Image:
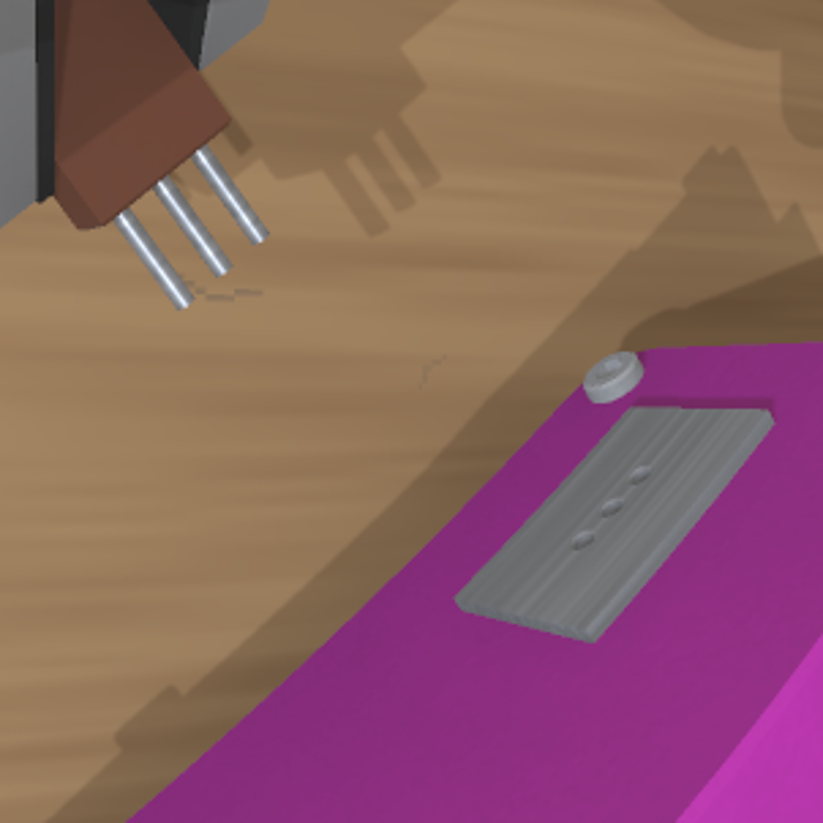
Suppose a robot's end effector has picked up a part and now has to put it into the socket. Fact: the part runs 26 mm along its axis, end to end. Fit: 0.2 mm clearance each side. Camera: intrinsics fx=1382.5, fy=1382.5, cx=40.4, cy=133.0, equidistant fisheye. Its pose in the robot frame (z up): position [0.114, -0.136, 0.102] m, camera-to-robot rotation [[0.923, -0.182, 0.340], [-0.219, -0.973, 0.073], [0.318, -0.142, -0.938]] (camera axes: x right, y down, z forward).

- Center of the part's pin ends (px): (224, 271)
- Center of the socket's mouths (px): (611, 507)
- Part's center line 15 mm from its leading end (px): (90, 86)
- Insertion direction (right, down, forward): [0.57, 0.82, 0.07]
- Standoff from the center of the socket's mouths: 31.5 mm

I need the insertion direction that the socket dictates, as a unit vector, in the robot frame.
[0.40, -0.92, 0.00]

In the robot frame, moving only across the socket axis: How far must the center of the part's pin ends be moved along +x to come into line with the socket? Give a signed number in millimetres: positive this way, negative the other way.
11.8

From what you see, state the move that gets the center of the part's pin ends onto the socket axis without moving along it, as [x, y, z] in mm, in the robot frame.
[11.8, 5.1, 5.0]

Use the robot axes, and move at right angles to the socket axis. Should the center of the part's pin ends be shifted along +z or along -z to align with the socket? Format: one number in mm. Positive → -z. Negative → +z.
-5.0

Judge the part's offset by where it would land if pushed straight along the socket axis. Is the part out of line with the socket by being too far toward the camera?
Yes

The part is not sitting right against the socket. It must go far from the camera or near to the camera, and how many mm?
Far from the camera, by 1.5 mm.

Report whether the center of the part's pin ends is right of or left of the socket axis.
Left

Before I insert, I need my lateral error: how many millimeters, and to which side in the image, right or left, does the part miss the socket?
13.7 mm, left

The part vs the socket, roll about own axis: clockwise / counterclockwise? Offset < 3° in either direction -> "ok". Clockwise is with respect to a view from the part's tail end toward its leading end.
ok

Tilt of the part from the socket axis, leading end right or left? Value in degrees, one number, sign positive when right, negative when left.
1

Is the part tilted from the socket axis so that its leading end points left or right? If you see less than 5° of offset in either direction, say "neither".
neither
